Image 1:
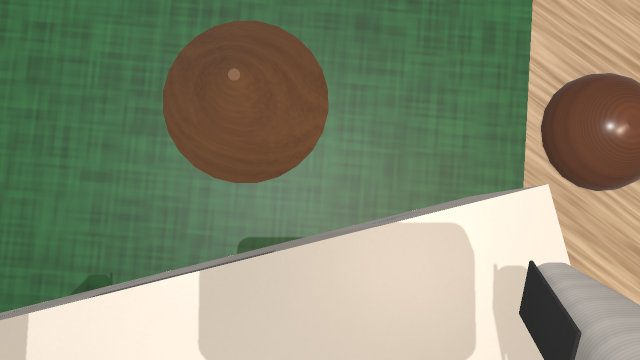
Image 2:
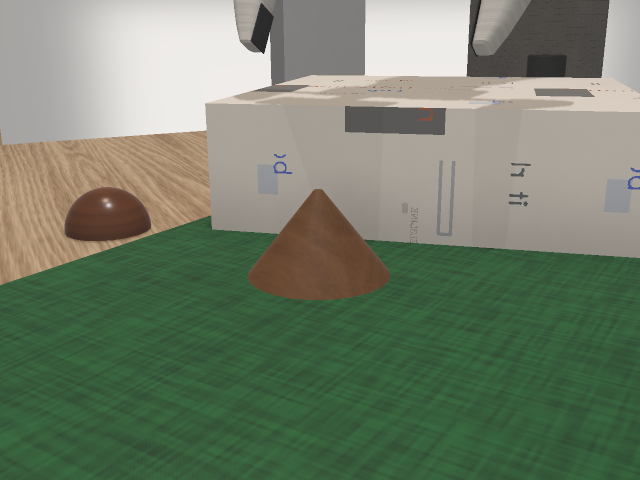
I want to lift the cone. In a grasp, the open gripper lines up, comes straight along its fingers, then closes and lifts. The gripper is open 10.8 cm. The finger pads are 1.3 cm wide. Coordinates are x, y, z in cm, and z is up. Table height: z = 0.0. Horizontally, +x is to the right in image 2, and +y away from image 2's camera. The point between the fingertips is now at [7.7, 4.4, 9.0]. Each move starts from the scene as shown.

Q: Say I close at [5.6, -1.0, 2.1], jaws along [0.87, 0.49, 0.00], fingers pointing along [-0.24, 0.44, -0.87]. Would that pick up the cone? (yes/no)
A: no

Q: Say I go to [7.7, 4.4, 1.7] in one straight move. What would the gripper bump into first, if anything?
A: The box

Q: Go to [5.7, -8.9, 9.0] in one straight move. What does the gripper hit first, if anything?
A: Nothing

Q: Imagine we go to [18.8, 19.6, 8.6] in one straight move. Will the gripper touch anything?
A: No
